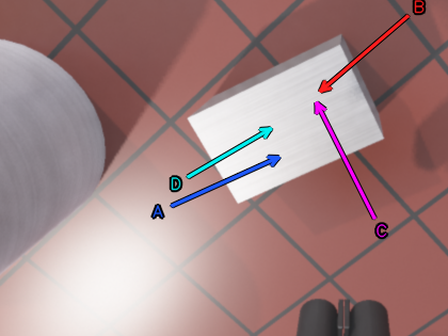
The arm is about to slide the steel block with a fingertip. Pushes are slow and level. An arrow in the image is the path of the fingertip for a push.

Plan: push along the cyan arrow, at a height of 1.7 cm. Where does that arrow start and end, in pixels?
From (188, 176) to (270, 129)

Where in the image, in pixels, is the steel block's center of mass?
(291, 115)

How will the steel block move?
It slides along with almost no turn.
